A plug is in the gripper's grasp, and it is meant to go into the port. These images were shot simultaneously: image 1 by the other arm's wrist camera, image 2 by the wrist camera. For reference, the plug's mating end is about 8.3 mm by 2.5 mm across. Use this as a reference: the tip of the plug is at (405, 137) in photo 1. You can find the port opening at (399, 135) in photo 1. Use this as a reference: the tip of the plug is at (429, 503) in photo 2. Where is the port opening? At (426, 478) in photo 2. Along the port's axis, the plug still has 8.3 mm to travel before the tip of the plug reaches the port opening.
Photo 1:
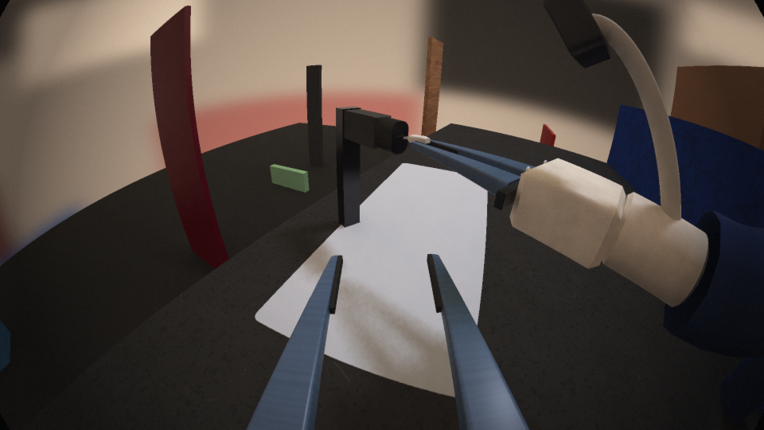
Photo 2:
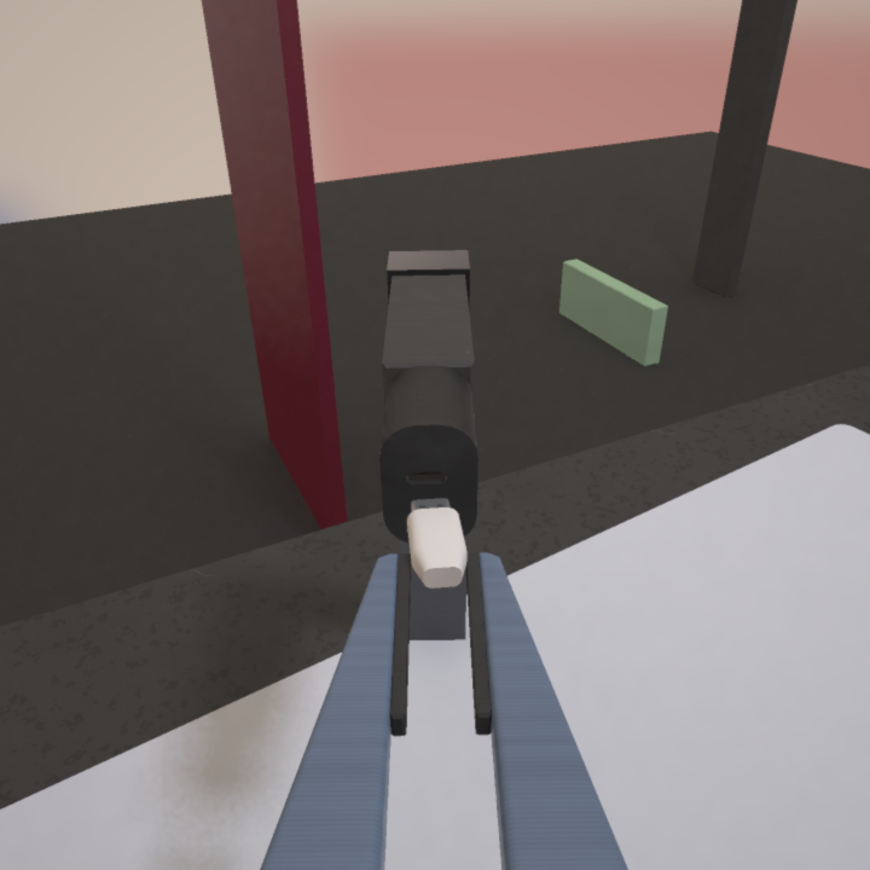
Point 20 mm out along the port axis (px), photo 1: (414, 139)
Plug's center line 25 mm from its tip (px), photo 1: (426, 140)
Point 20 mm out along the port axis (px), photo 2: (426, 536)
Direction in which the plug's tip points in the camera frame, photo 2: [-0.09, -0.44, 0.89]
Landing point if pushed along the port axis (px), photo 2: (429, 480)
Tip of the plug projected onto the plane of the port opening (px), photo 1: (400, 135)
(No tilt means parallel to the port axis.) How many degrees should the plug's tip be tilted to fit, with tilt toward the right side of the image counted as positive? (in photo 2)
5°
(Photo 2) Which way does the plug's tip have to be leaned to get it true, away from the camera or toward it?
Toward
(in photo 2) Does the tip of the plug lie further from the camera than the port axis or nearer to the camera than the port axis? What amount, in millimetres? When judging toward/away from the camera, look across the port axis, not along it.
Further, 0.8 mm
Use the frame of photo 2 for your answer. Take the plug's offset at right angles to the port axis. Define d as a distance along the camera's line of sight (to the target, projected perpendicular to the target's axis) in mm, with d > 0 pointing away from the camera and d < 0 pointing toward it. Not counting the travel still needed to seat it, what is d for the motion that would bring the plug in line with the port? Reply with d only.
-0.8
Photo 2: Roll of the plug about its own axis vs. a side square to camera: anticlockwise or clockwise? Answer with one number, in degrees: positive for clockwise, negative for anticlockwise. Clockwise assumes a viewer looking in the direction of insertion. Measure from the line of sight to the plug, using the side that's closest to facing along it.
7
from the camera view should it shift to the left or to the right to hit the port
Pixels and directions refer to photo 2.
to the left
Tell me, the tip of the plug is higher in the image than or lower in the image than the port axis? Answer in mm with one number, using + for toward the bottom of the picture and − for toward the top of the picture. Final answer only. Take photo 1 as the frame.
0.5
